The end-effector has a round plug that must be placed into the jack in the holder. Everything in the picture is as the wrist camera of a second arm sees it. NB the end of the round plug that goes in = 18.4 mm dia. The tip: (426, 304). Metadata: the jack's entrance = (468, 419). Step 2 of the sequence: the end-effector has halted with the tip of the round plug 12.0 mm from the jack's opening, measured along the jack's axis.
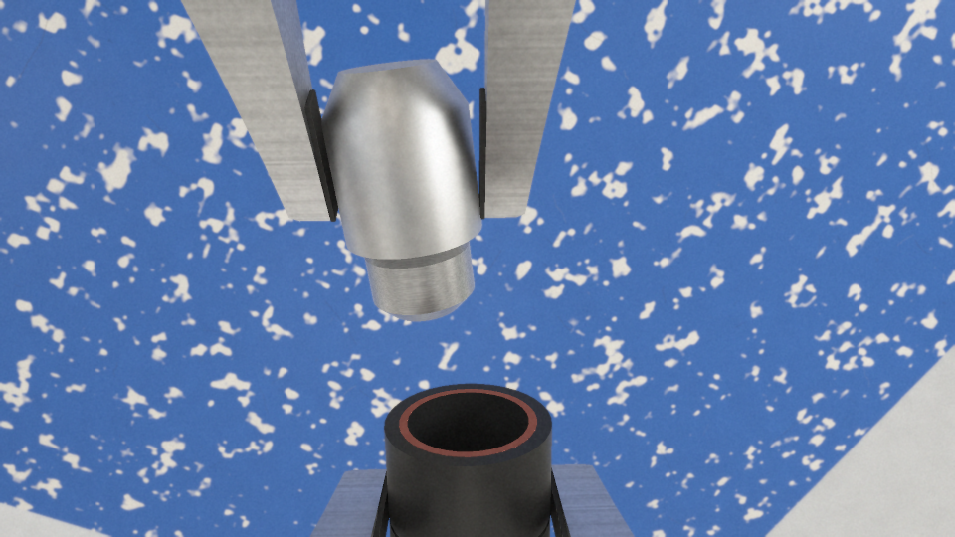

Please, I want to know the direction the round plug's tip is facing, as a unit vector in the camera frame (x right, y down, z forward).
[0.11, 0.91, 0.39]
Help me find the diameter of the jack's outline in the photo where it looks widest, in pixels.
122 px
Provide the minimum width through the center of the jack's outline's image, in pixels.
59 px
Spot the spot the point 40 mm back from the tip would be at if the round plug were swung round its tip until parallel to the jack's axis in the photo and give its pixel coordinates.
(417, 73)
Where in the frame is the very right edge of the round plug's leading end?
(461, 300)
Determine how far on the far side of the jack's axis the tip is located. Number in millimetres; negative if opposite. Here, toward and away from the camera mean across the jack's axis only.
+21.2
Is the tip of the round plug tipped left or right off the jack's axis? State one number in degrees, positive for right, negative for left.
+6
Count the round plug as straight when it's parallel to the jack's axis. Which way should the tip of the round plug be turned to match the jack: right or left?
Left
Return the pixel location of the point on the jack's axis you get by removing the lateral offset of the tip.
(466, 346)
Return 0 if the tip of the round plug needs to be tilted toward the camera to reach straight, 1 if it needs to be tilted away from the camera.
0
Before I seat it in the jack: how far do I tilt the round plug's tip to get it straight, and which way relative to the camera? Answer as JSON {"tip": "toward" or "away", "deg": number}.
{"tip": "toward", "deg": 9}
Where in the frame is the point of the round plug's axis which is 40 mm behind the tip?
(389, 76)
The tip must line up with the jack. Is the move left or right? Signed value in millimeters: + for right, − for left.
+6.4
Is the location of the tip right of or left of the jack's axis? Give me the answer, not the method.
Left
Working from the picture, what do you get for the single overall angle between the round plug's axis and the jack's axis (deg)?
11 deg
